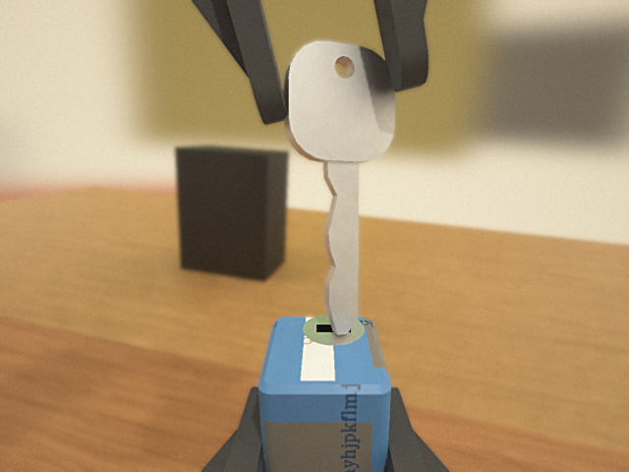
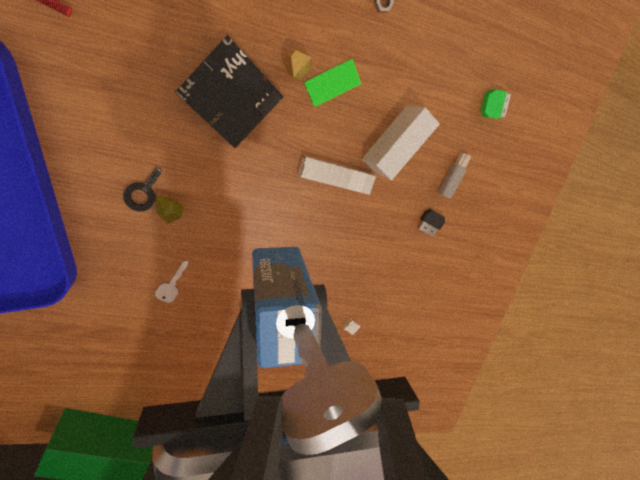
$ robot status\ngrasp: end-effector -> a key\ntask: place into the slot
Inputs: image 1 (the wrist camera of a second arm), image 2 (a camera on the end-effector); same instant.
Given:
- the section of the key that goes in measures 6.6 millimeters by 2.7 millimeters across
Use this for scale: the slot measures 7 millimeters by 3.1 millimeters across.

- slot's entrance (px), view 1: [333, 328]
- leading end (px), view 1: [339, 332]
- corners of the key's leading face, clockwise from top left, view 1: [332, 330], [341, 329], [347, 333], [337, 335]
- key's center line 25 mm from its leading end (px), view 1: [340, 205]
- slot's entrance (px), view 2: [295, 322]
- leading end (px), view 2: [299, 328]
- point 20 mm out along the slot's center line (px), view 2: [304, 361]
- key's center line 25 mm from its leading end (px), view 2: [313, 362]
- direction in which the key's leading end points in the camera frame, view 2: [-0.20, -0.14, 0.97]
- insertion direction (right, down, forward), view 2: [-0.19, -0.35, 0.92]
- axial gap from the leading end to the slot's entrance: 0.5 mm
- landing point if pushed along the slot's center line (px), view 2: [299, 327]
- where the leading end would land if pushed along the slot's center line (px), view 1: [339, 334]
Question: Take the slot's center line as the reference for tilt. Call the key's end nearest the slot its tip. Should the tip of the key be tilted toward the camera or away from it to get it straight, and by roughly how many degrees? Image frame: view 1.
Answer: Away from the camera, 13°
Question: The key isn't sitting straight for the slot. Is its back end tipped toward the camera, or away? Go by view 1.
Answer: Away
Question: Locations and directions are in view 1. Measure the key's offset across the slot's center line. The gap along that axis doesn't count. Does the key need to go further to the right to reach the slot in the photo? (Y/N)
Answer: N
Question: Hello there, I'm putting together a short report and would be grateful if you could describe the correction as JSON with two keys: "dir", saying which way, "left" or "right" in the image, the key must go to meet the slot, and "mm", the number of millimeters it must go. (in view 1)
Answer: {"dir": "left", "mm": 1.3}
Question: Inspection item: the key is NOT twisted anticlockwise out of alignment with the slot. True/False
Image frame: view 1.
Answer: False
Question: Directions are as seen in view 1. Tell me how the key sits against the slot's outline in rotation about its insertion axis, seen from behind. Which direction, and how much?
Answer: Counterclockwise, 20 degrees
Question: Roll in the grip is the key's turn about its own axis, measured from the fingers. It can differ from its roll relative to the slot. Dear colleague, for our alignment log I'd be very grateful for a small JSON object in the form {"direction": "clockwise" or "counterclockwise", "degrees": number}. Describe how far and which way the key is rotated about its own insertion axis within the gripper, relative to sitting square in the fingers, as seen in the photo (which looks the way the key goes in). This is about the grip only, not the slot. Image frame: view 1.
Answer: {"direction": "counterclockwise", "degrees": 21}
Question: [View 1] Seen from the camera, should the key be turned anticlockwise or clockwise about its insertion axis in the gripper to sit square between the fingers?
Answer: Clockwise
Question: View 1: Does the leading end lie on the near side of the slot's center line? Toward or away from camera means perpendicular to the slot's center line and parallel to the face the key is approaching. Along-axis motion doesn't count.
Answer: yes
